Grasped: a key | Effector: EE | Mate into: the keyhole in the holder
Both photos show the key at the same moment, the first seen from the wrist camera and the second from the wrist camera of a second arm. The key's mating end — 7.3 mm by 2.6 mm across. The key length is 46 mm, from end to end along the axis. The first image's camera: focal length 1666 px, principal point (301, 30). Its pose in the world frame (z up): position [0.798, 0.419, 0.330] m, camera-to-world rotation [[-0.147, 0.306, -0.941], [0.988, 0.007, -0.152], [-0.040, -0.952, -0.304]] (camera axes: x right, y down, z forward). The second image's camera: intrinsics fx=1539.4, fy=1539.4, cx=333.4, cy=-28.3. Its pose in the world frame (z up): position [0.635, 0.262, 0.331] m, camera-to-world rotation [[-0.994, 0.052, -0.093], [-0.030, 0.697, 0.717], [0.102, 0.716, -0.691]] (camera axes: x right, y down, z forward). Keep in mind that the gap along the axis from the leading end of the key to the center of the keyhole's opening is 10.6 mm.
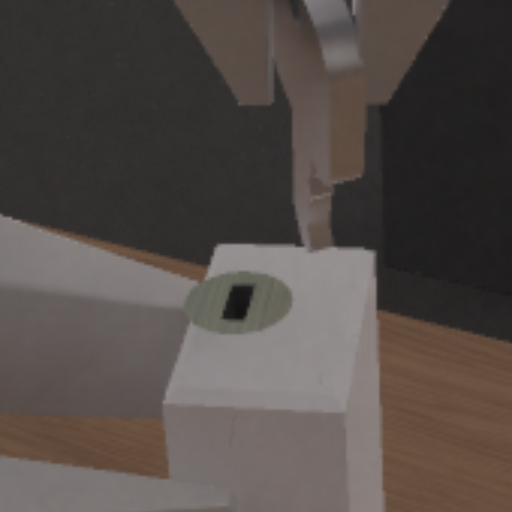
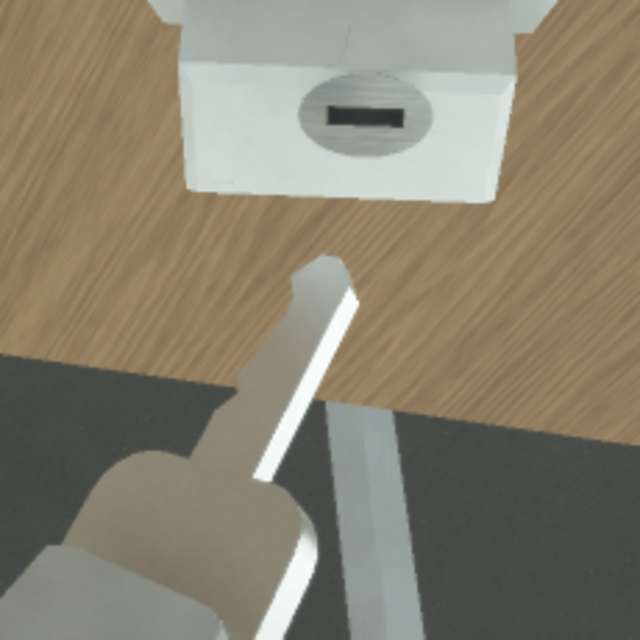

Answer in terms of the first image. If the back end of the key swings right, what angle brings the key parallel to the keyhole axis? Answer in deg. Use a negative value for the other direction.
-1
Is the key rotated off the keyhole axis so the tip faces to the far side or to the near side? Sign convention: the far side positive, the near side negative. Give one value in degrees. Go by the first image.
24
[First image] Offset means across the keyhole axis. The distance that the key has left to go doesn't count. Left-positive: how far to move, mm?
10 mm
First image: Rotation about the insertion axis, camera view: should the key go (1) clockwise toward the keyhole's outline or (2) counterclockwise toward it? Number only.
1
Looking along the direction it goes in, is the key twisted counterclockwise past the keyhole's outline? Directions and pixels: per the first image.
Yes.
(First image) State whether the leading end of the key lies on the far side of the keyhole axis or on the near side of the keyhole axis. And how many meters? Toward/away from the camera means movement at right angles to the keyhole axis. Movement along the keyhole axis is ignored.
0.004 m to the near side
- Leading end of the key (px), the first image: (314, 241)
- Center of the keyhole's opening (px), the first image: (238, 302)
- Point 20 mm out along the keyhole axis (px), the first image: (227, 159)
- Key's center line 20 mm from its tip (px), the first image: (313, 137)
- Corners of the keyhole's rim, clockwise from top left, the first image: (232, 284), (255, 285), (245, 321), (220, 320)
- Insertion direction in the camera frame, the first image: [0.05, 0.91, 0.42]
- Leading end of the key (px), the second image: (335, 264)
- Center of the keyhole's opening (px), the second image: (365, 116)
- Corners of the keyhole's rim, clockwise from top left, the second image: (327, 105), (405, 108), (403, 127), (326, 124)
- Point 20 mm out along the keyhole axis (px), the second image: (362, 292)
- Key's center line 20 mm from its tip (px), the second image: (243, 442)
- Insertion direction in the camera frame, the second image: [0.03, -0.72, 0.69]
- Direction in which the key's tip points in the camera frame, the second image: [0.42, -0.71, 0.57]
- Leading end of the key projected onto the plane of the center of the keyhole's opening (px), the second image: (338, 176)
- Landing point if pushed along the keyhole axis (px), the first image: (318, 316)
